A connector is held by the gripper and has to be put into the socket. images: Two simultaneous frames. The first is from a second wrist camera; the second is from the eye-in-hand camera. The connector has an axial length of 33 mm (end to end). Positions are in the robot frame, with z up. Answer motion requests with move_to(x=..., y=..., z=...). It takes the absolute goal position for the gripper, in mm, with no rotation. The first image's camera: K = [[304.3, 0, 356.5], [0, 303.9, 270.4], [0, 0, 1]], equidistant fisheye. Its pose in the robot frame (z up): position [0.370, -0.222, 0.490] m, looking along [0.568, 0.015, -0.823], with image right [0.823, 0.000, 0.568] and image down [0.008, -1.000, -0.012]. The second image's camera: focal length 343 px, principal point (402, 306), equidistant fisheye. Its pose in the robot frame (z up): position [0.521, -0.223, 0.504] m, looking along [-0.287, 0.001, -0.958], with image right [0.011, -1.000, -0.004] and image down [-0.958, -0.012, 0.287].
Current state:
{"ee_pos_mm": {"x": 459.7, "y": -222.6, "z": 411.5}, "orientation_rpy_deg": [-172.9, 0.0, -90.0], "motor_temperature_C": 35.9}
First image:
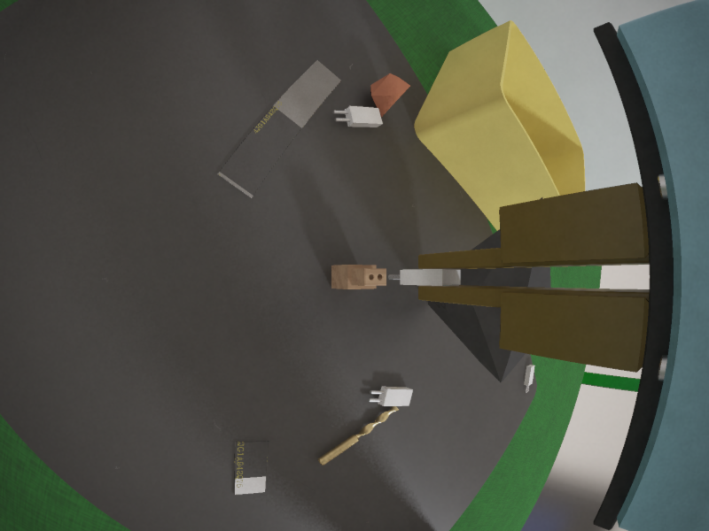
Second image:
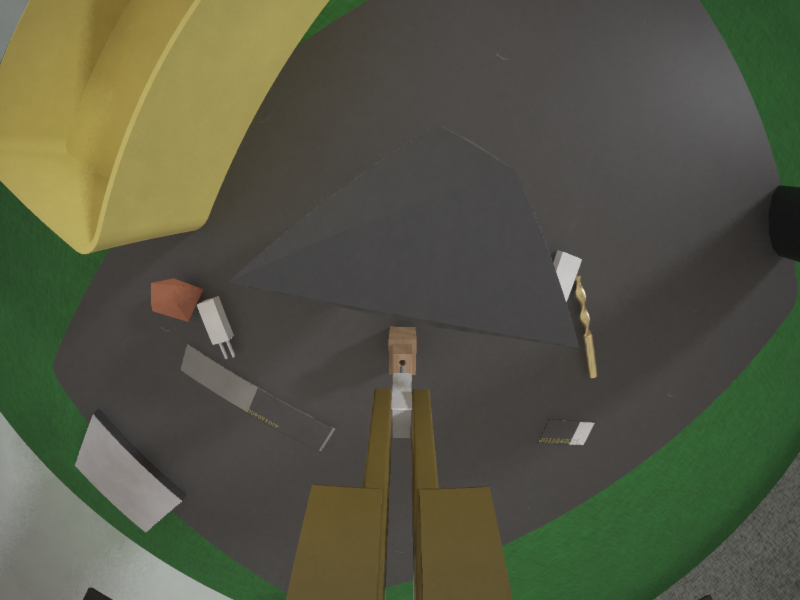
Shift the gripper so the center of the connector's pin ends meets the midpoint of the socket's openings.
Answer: move_to(x=457.0, y=-222.6, z=402.0)
